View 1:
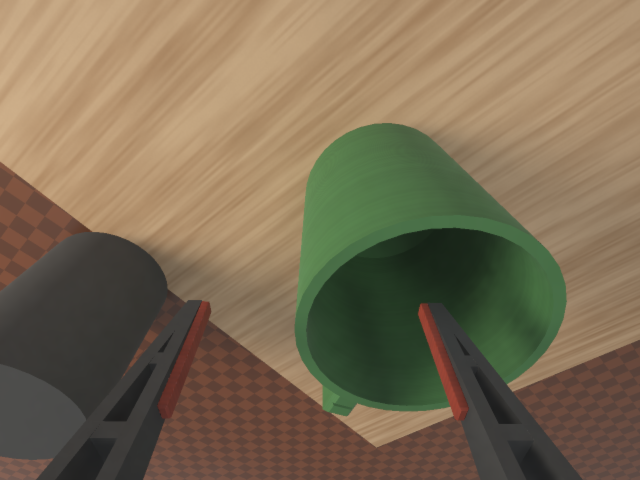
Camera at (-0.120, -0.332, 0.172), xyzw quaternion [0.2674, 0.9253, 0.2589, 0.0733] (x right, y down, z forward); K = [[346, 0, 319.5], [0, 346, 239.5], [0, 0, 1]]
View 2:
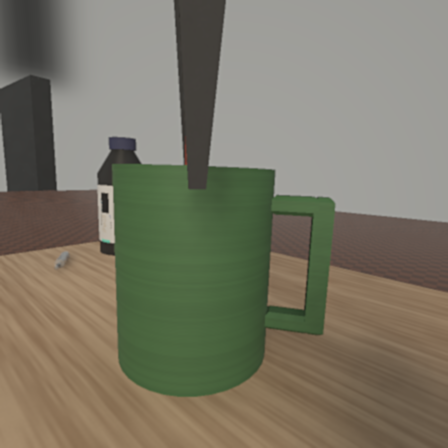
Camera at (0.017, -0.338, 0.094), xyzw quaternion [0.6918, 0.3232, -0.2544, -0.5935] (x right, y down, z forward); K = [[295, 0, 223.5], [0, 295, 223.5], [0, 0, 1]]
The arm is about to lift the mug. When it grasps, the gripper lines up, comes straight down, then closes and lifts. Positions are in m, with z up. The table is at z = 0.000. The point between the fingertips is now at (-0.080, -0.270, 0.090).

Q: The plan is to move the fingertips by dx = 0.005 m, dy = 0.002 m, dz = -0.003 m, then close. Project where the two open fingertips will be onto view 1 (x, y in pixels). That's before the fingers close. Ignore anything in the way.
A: (203, 309) and (402, 311)

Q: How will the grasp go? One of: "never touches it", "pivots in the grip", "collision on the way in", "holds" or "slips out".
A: holds

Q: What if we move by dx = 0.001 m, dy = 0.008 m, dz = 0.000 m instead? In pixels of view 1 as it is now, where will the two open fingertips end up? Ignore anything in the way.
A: (226, 323) and (427, 325)

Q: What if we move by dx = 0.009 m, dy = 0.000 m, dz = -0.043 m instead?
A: (220, 246) and (373, 248)

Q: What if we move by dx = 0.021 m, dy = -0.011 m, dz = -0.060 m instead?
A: (195, 221) and (335, 223)

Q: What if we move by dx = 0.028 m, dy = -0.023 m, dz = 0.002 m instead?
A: (87, 300) and (303, 302)
